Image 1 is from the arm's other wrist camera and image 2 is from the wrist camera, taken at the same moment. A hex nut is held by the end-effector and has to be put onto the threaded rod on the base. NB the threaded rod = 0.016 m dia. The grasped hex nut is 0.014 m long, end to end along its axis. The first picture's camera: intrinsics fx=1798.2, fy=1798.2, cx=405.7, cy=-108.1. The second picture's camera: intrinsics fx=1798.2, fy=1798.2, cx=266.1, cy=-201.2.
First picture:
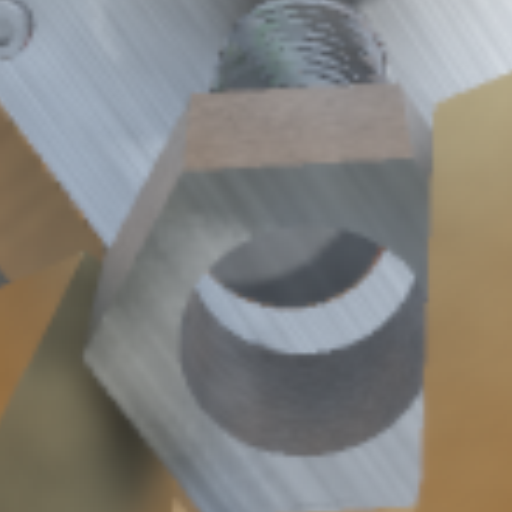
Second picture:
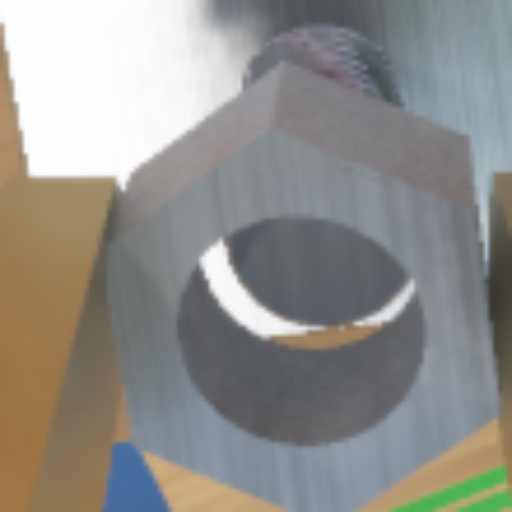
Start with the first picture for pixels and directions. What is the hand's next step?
Tilt the hex nut's rear end 3 degrees to the left, pivoting on its leading end. Shift the hex nut 1.4 mm to the left. Then guide it straight on.

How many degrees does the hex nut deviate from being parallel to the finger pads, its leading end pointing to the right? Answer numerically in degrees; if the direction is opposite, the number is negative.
-3
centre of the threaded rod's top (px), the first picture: (288, 221)
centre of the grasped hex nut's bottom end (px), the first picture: (304, 249)
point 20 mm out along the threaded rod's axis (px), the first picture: (272, 364)
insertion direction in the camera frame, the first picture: [-0.01, -0.29, 0.96]
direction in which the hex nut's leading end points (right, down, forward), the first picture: [-0.07, -0.26, 0.96]
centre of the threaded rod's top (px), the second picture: (323, 239)
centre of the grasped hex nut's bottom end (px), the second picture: (311, 244)
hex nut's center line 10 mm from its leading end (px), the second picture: (303, 307)
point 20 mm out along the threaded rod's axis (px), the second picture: (327, 371)
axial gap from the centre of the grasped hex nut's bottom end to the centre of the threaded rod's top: 3.3 mm
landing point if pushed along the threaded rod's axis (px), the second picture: (311, 226)
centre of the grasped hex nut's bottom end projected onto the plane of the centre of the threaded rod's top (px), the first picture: (306, 228)
